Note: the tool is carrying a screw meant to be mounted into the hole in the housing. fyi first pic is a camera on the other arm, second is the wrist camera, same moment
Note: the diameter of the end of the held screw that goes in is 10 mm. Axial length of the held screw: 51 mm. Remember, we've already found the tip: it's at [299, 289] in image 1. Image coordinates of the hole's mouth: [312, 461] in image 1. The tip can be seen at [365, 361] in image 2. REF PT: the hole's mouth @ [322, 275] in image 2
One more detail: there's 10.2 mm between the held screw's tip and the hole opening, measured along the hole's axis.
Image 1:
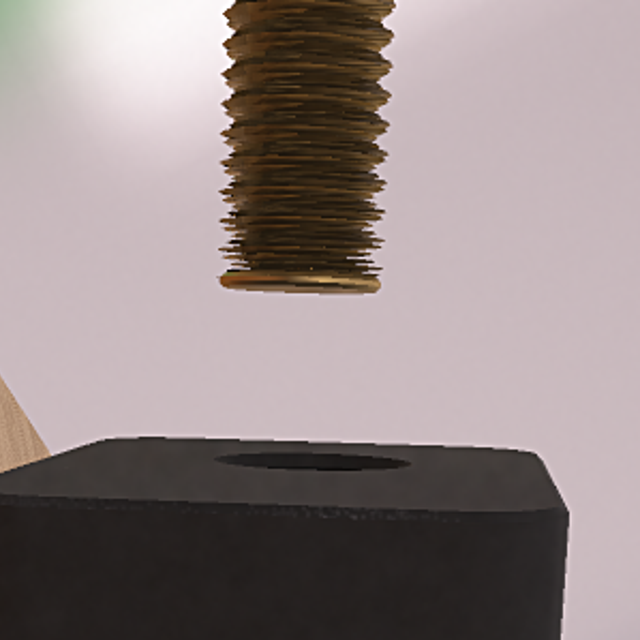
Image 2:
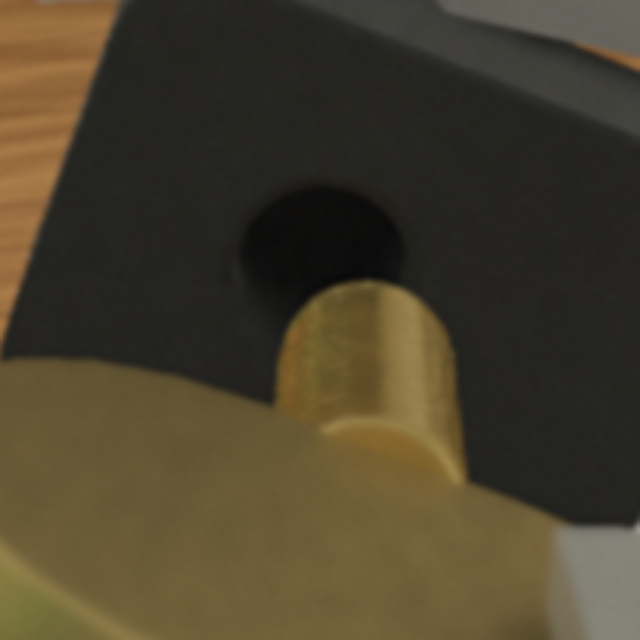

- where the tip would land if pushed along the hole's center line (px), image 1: [295, 464]
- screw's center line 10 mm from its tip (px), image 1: [305, 110]

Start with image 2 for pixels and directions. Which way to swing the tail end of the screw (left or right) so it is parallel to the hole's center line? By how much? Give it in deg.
1 deg right

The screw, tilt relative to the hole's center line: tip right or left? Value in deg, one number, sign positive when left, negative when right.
-1
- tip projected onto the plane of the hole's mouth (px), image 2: [360, 303]
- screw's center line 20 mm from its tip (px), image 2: [366, 492]
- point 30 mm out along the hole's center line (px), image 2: [329, 463]

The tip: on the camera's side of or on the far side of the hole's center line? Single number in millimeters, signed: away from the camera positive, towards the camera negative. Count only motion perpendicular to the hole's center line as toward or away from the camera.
2

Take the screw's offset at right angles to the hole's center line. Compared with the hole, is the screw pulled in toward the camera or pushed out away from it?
Pushed out

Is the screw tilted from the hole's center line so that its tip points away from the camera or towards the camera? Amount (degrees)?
1 deg away

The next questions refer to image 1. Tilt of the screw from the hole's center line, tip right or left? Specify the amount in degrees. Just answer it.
1 deg left
